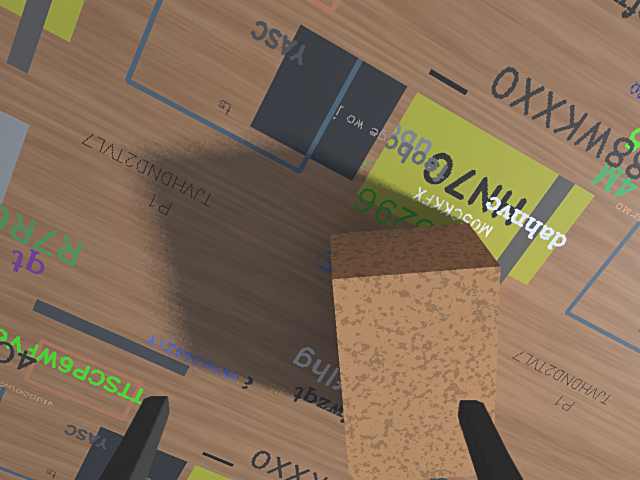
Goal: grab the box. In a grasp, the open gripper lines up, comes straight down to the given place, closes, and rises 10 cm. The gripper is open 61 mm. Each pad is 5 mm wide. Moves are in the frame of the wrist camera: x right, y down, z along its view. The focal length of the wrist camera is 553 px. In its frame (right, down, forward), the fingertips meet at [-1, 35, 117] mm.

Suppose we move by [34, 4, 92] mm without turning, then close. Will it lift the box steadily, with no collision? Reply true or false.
true

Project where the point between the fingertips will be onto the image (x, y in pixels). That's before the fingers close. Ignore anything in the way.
[407, 344]

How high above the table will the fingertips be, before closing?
14 mm
